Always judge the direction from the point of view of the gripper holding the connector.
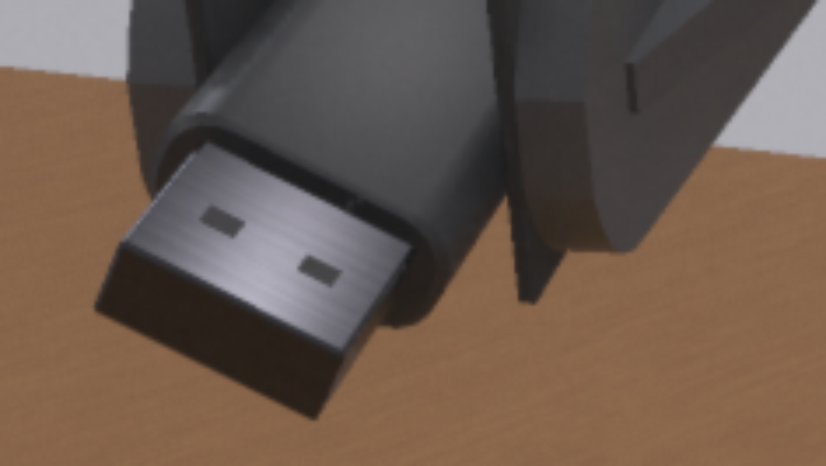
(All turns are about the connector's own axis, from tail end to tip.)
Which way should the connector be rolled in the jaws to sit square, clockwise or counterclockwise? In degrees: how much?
clockwise, 28°
